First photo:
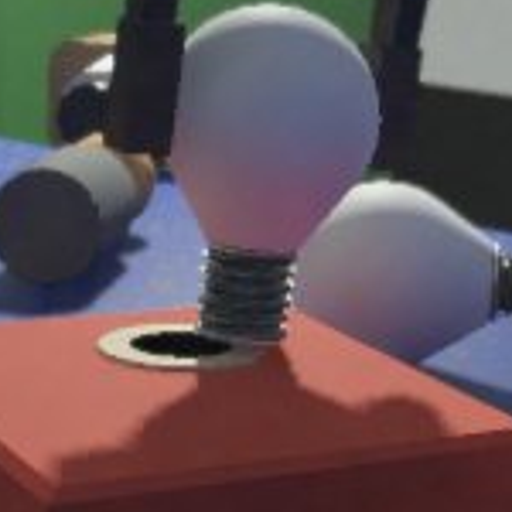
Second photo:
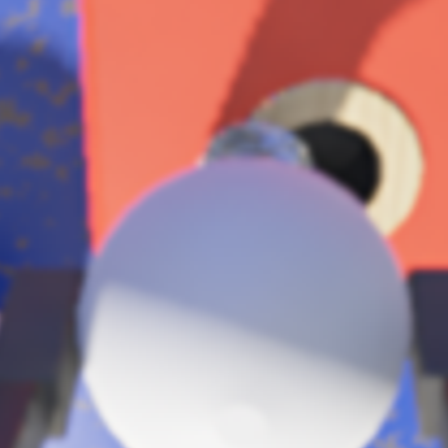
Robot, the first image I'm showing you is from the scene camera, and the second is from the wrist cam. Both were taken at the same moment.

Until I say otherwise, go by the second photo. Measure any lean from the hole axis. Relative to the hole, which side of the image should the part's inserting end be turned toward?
Left
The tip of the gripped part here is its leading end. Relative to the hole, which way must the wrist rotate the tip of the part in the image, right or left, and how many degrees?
Left, 6 degrees
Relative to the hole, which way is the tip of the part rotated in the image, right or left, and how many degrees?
Right, 6 degrees
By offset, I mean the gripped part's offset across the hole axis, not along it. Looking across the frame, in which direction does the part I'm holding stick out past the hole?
To the left.
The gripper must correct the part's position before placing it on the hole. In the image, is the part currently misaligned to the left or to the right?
To the left
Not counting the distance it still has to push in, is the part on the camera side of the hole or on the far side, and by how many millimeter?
On the camera side, 3.5 mm.
